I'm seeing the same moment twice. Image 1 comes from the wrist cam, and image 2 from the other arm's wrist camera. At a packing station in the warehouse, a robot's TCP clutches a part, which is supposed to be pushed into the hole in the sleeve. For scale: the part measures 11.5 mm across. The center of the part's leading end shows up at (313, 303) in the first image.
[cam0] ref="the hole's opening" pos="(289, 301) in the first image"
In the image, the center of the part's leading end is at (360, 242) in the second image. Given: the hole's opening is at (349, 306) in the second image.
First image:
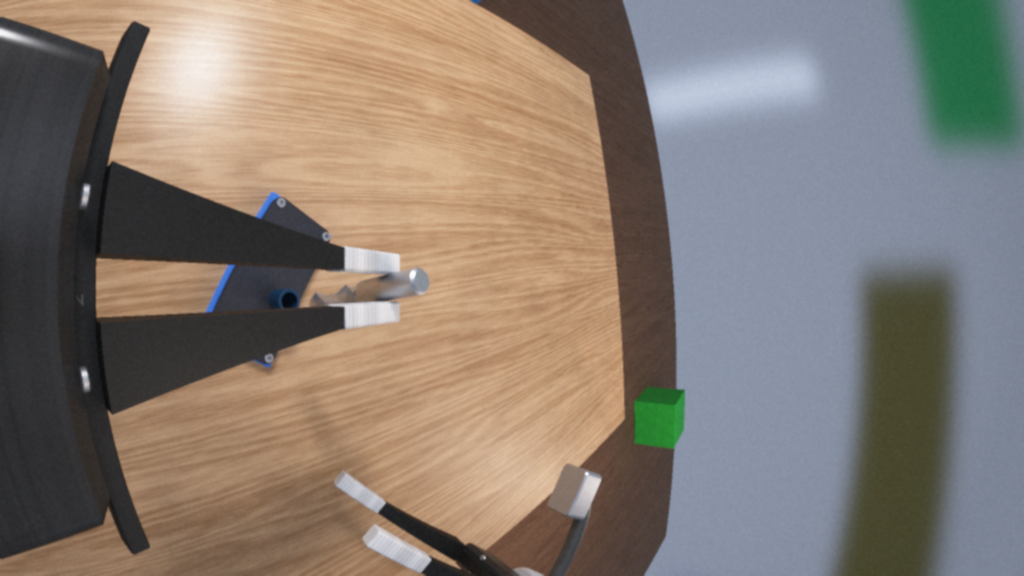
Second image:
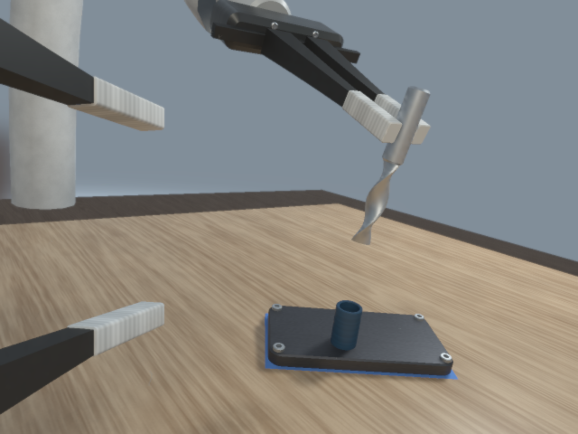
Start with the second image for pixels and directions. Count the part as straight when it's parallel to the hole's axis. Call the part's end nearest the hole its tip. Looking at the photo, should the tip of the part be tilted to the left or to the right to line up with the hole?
To the right.
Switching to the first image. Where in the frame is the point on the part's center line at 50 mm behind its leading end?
(366, 292)
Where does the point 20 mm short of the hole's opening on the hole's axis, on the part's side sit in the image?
(300, 302)
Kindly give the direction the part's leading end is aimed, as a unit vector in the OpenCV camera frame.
[-0.87, 0.13, 0.47]
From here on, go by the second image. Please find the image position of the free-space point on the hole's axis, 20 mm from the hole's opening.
(354, 275)
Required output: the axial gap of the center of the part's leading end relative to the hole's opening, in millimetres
41 mm
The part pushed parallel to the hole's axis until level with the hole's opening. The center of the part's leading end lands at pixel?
(349, 306)
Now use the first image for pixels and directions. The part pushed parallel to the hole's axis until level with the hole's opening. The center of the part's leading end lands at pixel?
(289, 301)
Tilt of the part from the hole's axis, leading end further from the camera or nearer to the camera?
Nearer
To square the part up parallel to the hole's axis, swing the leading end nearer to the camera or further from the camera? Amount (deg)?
Further, 6°
